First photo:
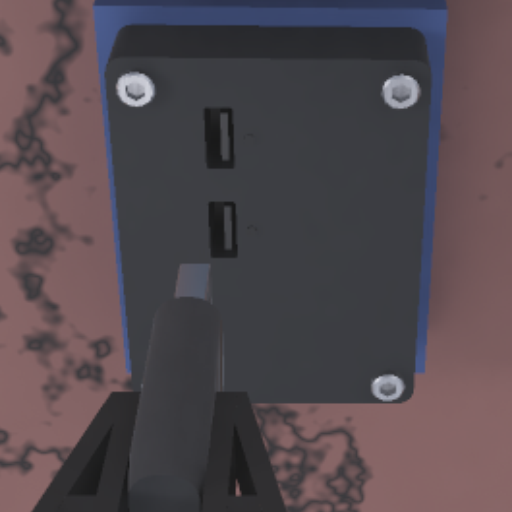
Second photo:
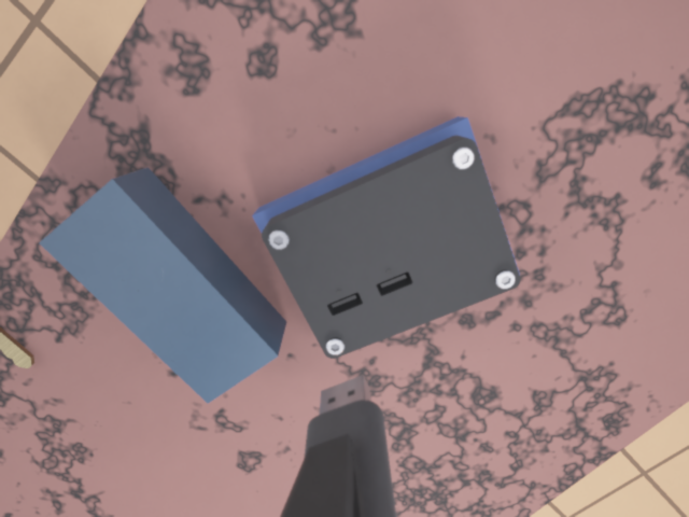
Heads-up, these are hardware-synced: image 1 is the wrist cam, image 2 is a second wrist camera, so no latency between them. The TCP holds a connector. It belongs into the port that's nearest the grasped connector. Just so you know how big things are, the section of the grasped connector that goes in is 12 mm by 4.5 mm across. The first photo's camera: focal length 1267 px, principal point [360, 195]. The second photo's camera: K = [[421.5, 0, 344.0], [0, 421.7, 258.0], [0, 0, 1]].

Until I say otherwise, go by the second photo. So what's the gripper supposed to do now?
It's lined up and straight, so slide it straight in.
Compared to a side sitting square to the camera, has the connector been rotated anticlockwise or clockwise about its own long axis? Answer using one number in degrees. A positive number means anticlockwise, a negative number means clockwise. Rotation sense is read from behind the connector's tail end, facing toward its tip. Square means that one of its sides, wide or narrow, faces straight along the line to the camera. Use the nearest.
24
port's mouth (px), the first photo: [219, 138]
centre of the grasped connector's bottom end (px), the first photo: [196, 296]
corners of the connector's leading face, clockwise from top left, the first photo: [179, 263], [210, 263], [213, 329], [183, 329]
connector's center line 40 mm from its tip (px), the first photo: [170, 490]
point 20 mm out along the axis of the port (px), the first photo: [211, 195]
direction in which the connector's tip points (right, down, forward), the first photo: [-0.03, -0.52, 0.86]
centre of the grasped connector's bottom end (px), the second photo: [345, 389]
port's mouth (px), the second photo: [345, 304]
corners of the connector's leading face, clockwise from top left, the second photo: [320, 390], [362, 374], [369, 387], [327, 403]
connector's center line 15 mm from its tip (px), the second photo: [345, 430]
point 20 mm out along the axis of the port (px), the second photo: [345, 331]
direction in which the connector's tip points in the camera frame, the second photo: [0.00, -0.34, 0.94]
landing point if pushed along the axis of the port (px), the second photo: [344, 304]
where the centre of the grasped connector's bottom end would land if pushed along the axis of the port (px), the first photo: [219, 137]
